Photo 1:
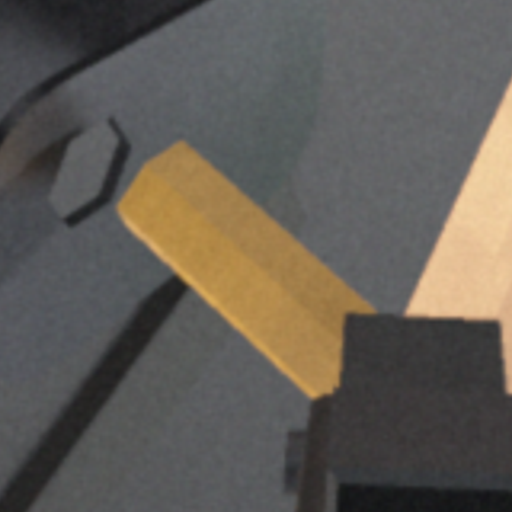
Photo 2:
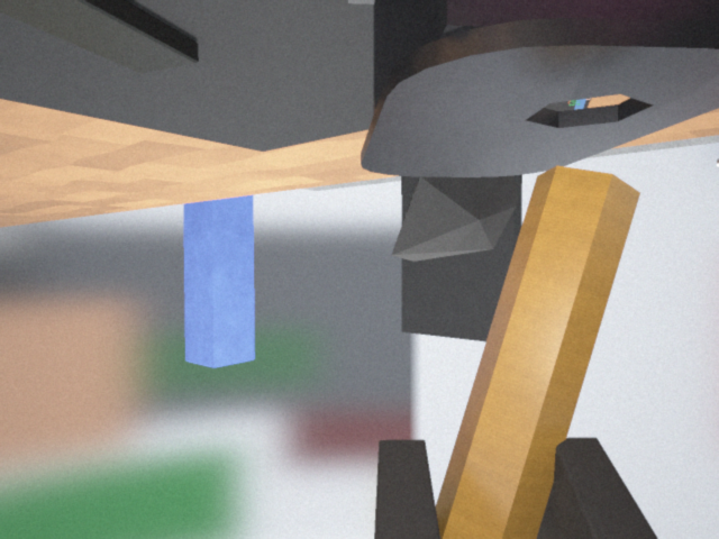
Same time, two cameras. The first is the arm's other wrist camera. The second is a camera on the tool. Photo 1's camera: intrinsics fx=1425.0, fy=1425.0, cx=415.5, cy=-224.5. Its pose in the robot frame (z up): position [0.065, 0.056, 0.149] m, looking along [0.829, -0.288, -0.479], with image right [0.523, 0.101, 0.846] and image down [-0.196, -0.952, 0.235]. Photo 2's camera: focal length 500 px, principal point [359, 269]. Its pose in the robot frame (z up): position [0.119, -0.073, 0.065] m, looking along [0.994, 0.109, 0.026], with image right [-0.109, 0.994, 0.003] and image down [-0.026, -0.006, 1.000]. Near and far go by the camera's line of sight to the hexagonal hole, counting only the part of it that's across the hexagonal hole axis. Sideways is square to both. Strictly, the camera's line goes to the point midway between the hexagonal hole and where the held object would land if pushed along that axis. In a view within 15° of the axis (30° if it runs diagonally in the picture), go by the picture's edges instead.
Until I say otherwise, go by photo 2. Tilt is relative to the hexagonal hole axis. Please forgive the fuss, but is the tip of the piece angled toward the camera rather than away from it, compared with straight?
No

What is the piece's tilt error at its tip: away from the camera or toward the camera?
The tip is off by 10.3° away from the camera.

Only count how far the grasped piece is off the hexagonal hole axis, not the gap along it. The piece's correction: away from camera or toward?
Toward the camera.

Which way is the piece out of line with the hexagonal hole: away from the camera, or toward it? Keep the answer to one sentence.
It is out of line away from the camera.

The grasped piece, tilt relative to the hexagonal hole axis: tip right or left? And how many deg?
right, 14.8°

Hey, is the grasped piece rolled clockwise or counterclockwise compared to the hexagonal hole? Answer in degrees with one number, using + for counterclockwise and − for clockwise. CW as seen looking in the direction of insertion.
2.5
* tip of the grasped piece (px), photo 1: [153, 182]
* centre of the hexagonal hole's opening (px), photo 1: [91, 172]
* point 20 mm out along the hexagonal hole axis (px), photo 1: [225, 239]
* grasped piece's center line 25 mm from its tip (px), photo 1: [314, 327]
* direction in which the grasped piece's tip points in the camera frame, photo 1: [-0.76, -0.52, 0.38]
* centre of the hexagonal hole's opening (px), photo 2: [585, 113]
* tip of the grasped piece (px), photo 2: [586, 184]
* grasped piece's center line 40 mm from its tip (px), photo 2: [489, 502]
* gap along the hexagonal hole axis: 8 mm
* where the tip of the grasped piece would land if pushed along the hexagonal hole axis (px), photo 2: [587, 117]
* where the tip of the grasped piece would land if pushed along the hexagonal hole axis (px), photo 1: [102, 157]

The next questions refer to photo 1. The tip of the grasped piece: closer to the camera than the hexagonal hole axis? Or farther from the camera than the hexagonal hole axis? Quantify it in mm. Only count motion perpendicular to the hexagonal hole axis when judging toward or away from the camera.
farther, 1 mm
